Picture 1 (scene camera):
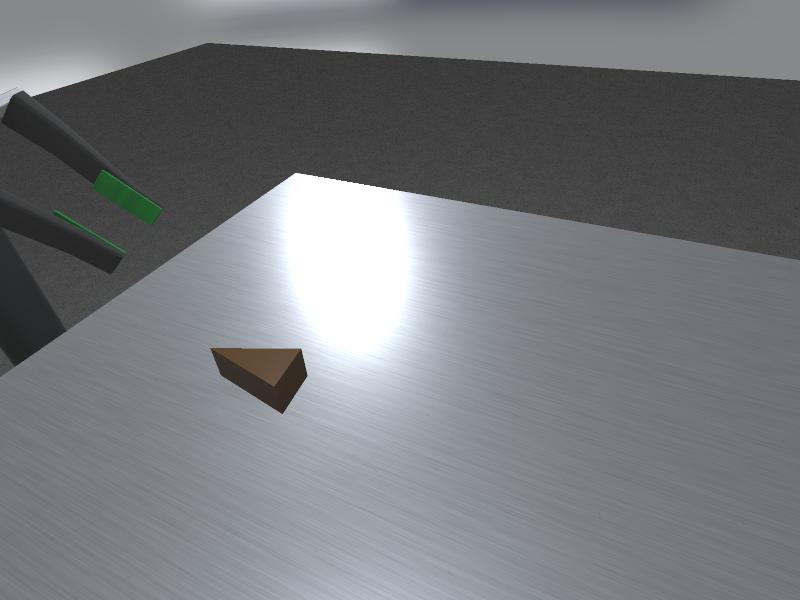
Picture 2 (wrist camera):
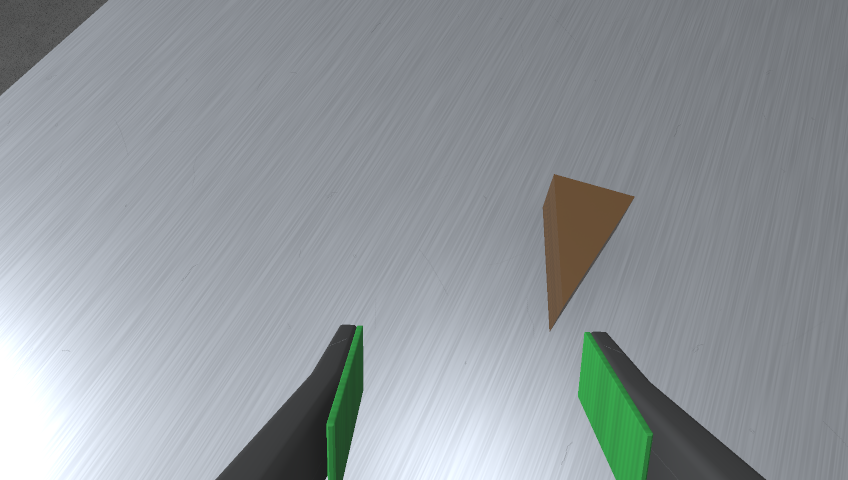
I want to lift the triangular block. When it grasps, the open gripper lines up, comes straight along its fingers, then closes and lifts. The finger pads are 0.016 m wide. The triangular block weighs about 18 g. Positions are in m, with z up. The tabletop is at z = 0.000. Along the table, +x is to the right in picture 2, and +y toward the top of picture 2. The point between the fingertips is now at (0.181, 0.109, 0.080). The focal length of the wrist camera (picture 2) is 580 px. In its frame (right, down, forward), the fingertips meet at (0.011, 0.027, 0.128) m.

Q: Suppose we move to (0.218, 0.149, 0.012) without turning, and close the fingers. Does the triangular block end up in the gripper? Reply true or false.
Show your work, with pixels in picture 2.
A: Open fingertips: (490, 310) and (625, 314)
Their height above the table: 0.012 m
Way in: clear.
The fingers overlap it by 0.010 m from their tips.
Width at the pads: 0.005 m
Once gripped, the pads press on it about 15° from head-on.
Weight: about 18 g
Center of mass: (576, 238)
The pads can hold that.
Answer: true

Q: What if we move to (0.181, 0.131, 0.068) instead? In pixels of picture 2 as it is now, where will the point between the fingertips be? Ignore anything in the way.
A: (464, 295)

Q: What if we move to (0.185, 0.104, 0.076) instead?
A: (491, 390)

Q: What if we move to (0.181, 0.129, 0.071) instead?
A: (465, 296)

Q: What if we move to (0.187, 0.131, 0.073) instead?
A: (490, 285)

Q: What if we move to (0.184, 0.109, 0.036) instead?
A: (470, 408)

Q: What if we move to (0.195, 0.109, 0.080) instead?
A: (536, 361)

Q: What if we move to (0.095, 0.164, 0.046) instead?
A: (188, 226)
